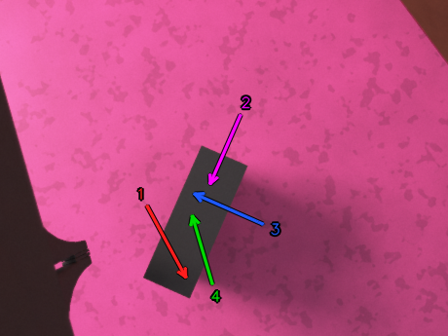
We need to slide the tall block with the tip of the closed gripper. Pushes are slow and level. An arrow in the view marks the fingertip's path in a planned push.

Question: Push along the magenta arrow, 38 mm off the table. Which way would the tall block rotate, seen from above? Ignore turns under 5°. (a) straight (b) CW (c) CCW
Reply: a
